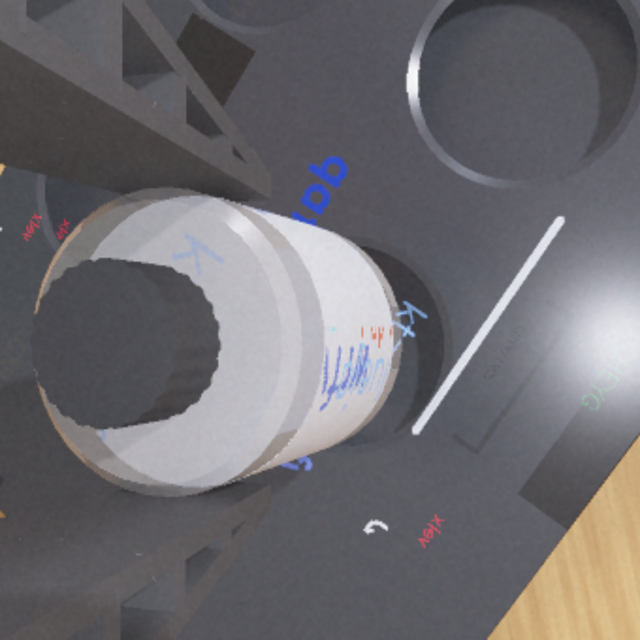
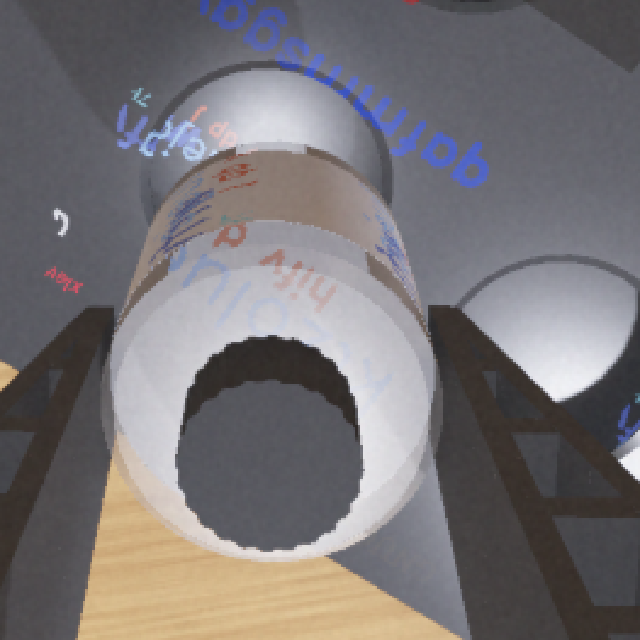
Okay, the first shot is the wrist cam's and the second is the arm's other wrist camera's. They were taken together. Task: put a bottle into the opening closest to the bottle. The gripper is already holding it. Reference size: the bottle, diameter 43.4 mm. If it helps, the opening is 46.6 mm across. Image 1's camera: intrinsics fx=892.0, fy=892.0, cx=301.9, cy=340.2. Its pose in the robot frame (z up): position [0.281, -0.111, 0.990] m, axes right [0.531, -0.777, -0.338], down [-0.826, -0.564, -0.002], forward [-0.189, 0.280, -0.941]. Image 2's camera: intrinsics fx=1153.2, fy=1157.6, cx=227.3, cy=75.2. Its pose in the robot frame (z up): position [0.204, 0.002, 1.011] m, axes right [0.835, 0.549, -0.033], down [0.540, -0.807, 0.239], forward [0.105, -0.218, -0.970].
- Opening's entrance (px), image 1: (343, 345)
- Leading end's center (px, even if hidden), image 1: (296, 338)
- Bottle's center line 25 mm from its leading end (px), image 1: (239, 340)
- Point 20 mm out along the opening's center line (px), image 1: (315, 345)
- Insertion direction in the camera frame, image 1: [0.34, 0.00, 0.94]
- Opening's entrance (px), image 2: (265, 184)
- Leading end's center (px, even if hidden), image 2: (273, 261)
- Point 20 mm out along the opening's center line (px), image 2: (265, 220)
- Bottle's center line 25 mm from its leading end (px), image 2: (272, 323)
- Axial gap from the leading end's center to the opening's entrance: 35.6 mm
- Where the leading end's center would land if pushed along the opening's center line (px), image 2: (272, 191)
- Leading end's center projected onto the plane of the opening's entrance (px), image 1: (349, 339)

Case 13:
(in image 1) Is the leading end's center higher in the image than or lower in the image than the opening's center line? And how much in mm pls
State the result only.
Higher, 1.4 mm

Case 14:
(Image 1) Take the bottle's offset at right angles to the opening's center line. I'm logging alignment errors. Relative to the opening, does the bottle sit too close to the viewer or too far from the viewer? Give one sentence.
It sits too close to the viewer.

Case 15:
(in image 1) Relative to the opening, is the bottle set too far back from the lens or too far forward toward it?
Too far forward toward the lens, 1.4 mm.

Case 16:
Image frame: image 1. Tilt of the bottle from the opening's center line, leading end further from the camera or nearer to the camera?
Nearer

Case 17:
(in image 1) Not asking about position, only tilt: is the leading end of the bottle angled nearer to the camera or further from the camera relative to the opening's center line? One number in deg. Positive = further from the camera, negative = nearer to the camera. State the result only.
-2.1

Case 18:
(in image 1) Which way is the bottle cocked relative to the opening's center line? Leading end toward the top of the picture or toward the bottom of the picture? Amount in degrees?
Up, 0.8 deg
